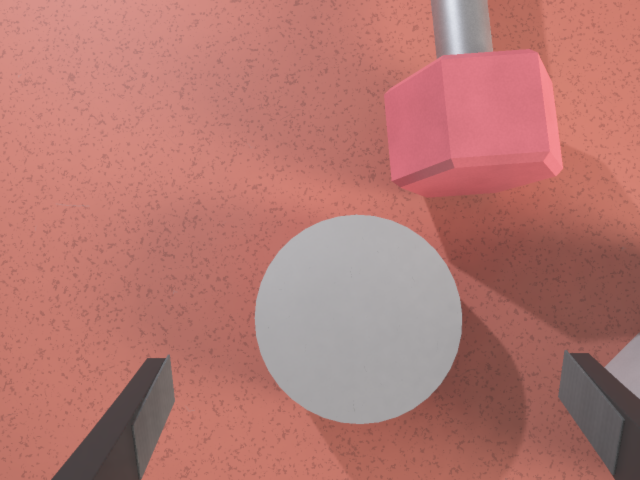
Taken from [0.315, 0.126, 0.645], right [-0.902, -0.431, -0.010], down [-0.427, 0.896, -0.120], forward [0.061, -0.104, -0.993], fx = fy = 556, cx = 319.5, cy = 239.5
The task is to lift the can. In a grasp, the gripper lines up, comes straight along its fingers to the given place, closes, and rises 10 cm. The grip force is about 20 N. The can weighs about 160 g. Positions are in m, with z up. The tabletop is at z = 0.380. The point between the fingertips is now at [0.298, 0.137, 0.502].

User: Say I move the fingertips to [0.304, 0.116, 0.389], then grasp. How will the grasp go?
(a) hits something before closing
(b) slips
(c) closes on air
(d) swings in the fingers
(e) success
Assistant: e
